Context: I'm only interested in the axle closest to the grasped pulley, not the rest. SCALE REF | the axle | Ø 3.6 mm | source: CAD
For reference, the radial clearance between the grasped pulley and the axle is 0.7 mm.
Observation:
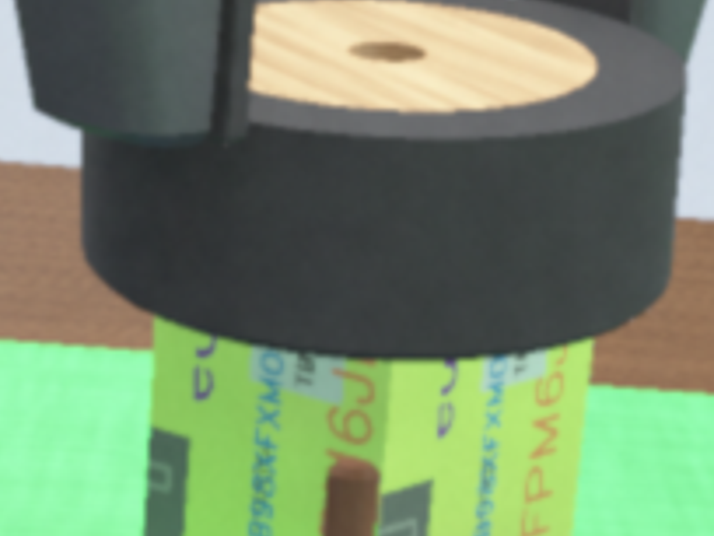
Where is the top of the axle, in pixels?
[354, 462]

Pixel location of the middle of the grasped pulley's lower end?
[378, 264]

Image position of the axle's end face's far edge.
[355, 457]

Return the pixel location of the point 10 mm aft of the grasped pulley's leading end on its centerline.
[384, 110]

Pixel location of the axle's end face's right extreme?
[372, 464]

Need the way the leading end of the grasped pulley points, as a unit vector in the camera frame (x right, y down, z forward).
[-0.07, 0.91, 0.41]

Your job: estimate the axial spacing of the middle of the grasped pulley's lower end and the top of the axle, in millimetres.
14.0

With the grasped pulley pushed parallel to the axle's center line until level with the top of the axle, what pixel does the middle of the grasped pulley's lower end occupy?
[361, 475]

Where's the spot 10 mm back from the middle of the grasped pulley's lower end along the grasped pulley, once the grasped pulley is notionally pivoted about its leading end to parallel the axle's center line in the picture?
[391, 106]

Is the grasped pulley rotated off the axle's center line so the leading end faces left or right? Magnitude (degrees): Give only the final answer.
2.1 deg right

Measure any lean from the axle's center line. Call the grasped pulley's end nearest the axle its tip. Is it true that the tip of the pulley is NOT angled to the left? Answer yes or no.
yes

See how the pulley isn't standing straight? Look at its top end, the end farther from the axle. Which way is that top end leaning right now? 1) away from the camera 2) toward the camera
2

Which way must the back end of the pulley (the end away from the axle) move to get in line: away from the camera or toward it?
Away from the camera

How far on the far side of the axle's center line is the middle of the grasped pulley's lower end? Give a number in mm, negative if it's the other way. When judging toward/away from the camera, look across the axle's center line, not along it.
-2.8

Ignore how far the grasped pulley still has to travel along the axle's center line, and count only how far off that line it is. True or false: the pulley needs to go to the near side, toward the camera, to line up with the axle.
False
